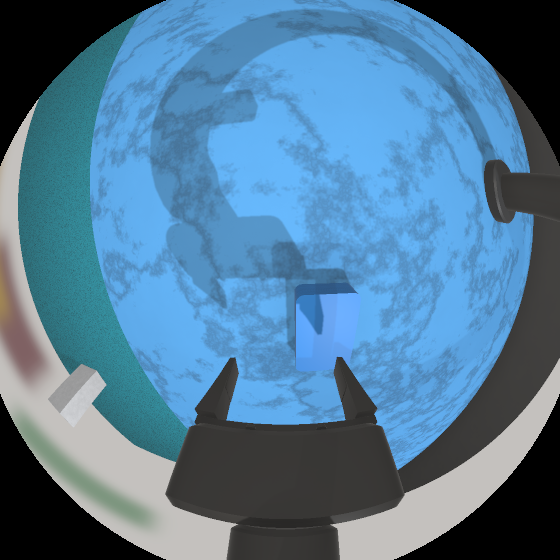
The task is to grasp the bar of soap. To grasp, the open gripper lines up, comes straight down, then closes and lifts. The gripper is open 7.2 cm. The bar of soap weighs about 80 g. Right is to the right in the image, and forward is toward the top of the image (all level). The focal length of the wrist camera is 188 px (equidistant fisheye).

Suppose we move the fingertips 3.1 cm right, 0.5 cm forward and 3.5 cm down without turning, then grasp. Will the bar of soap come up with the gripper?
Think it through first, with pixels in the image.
Open fingertips: (280, 334) and (359, 331)
Their height above the table: 1.8 cm
Way in: clear.
The fingers overlap it by 0.5 cm from their tips.
Width at the pads: 5.2 cm
Once gripped, the pads press on it head-on.
Weight: about 80 g
Center of mass: (324, 329), 0.1 cm horizontally from the middle of where it's gripped
The pads can hold that.
Answer: Yes.

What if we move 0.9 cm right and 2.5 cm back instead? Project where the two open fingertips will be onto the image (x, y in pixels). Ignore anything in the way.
(251, 387) and (339, 385)

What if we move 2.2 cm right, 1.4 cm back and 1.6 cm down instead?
(268, 365) and (352, 362)

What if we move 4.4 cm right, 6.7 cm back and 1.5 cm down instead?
(292, 402) and (360, 395)

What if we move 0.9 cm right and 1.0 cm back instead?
(250, 375) and (343, 373)

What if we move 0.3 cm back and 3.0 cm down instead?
(244, 344) and (327, 343)

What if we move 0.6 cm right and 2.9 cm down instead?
(251, 342) and (335, 341)

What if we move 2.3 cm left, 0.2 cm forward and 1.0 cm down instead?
(212, 352) and (304, 355)
